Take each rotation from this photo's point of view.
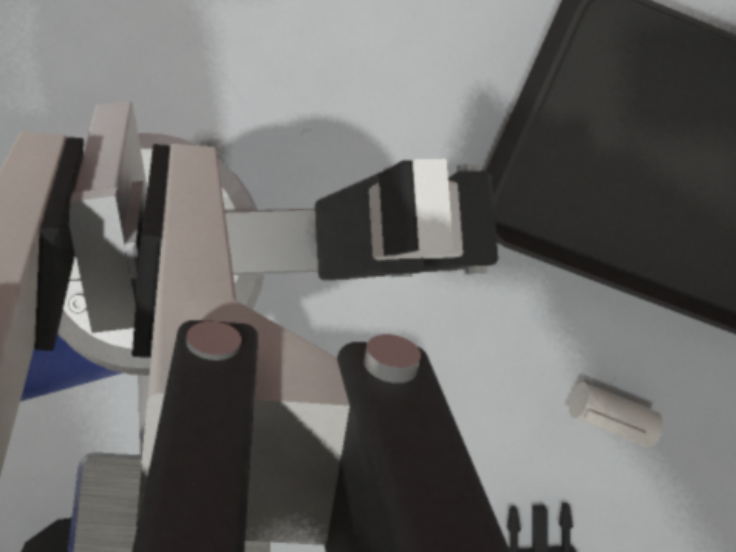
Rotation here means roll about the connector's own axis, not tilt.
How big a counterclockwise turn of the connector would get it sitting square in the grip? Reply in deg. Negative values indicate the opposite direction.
-13

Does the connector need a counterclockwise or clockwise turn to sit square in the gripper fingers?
Clockwise
